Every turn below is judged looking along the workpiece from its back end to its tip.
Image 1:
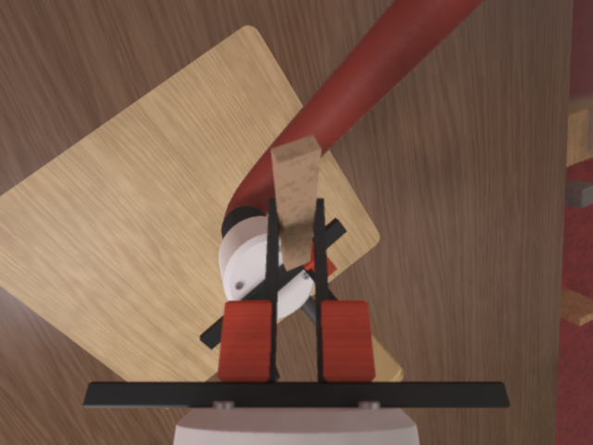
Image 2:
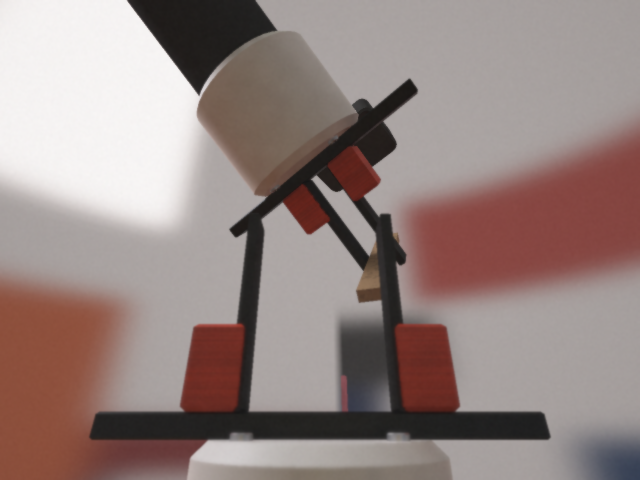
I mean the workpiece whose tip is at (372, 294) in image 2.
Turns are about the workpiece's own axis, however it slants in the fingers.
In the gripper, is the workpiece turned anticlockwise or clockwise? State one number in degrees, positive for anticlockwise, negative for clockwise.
24
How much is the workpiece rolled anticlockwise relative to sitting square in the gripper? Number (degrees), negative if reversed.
24
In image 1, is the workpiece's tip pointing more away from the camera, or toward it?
Away
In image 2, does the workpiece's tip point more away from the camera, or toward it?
Toward
